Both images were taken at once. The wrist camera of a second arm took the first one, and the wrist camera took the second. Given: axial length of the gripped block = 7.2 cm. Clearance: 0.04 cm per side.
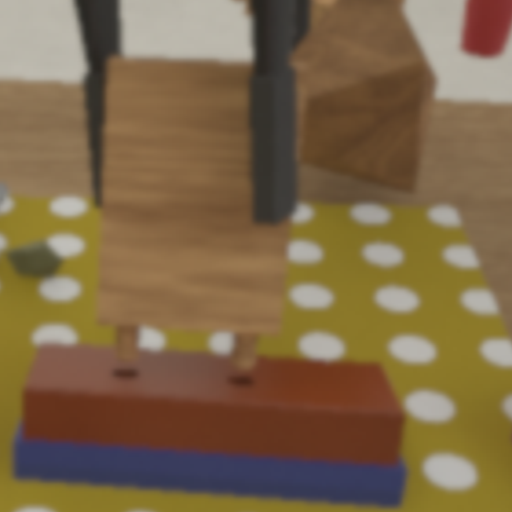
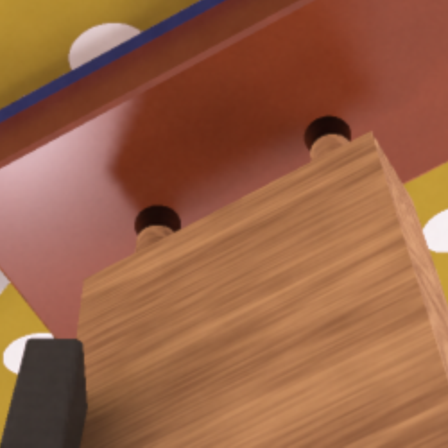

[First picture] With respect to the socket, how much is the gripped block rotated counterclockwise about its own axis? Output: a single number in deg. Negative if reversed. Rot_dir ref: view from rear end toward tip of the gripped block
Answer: 0
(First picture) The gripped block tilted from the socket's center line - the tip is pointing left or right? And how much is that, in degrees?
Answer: 0°
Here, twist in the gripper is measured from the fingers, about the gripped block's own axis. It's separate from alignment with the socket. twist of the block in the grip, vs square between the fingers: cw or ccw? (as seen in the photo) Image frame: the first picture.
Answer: ccw
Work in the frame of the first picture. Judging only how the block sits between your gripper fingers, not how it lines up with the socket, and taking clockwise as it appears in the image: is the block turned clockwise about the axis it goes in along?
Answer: No
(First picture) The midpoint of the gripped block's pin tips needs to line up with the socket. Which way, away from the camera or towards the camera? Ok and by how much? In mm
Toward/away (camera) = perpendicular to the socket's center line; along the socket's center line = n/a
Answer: 0 mm
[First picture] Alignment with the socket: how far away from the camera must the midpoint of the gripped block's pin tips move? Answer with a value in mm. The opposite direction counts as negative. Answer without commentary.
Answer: 0
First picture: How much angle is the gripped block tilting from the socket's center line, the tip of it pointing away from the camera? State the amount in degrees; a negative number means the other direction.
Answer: 0
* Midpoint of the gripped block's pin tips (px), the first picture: (184,362)
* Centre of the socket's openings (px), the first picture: (182,377)
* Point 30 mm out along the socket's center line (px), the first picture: (191,260)
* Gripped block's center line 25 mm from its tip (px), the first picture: (191,264)
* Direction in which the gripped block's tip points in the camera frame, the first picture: [-0.02, 0.93, 0.37]
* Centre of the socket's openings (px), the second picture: (241,181)
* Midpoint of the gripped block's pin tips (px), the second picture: (243,196)
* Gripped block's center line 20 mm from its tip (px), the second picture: (251,282)
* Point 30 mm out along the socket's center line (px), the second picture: (254,314)
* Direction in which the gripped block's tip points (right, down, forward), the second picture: [-0.06, -0.36, 0.93]
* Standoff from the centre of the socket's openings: 4 mm
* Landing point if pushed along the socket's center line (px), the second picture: (241,181)
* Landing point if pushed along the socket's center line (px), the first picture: (182,377)
